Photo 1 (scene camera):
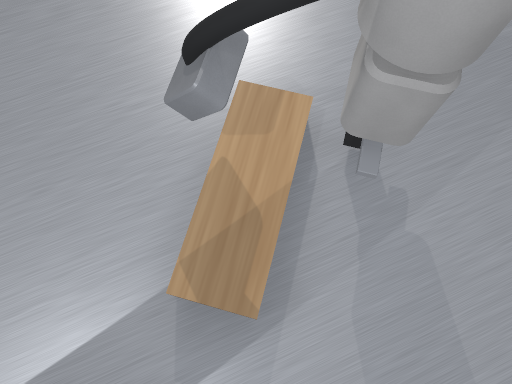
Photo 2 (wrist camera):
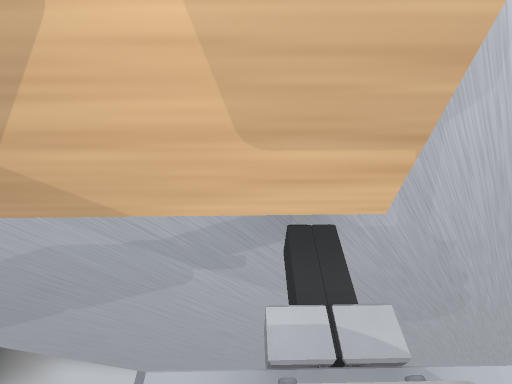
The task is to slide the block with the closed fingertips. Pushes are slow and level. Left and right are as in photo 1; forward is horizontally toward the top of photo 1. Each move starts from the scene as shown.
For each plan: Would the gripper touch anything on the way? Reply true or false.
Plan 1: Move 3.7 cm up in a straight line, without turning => false
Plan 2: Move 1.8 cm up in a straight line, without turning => false
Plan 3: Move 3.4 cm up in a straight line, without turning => false
